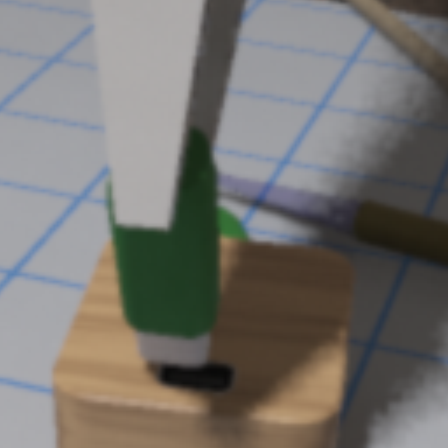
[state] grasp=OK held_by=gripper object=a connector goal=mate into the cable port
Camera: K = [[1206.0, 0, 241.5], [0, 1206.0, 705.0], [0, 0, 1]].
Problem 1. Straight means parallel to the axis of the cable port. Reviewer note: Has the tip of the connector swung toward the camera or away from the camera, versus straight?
The tip has swung 28° away from the camera.

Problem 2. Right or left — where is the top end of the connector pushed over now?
It is pushed over to the left.

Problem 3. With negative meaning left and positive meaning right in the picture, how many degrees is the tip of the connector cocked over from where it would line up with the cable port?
3°

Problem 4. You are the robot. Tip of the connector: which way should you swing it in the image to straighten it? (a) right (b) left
b

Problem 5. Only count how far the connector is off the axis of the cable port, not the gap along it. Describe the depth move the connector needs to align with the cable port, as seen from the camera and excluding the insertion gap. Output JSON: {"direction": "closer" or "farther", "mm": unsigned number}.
{"direction": "closer", "mm": 2.0}

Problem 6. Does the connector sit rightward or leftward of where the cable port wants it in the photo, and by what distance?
Leftward, 3.7 mm

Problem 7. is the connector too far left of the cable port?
yes
